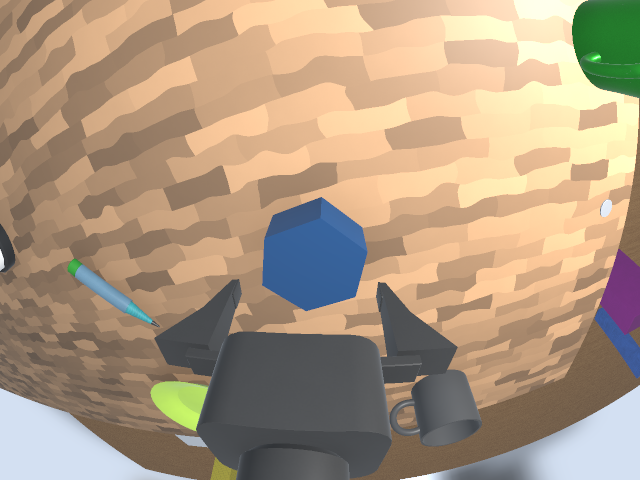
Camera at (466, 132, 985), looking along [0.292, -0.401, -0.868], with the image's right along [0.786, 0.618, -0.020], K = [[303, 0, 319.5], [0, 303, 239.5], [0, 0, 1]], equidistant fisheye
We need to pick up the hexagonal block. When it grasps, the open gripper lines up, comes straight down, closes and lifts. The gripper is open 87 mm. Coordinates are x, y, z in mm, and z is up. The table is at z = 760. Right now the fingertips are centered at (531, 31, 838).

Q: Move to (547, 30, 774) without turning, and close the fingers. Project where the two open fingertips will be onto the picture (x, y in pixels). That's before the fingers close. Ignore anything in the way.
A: (274, 249) and (379, 250)

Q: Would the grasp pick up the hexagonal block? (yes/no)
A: no
